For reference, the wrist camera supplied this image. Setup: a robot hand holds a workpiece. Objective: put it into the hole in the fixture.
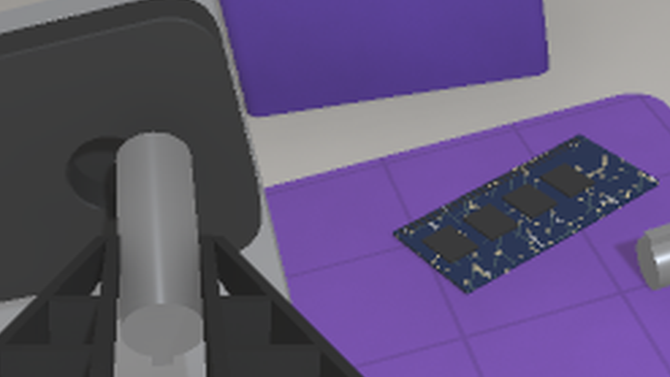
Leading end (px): (153, 160)
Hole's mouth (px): (109, 174)
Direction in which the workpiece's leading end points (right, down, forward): [-0.04, -0.71, 0.70]
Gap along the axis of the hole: 2.9 mm
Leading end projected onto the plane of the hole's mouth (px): (153, 152)
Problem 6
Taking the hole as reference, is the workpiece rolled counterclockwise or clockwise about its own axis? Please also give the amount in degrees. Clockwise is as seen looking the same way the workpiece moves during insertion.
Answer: Clockwise, 14°
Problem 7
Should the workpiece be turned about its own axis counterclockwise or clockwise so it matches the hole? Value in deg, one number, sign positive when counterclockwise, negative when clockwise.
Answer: +14
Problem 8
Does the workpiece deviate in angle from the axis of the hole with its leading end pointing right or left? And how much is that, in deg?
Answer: Left, 3°
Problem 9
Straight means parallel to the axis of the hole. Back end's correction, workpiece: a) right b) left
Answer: b
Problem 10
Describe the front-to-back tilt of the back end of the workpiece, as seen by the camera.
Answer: Leaning away from the camera
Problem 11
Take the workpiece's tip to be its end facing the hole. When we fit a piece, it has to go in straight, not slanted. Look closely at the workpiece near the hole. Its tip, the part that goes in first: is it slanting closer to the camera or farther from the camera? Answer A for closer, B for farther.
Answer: A
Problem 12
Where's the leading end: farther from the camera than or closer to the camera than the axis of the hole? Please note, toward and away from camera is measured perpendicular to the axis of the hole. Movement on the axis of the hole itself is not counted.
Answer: Closer
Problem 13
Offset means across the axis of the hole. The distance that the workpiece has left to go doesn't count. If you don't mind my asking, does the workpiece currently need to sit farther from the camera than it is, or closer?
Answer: farther
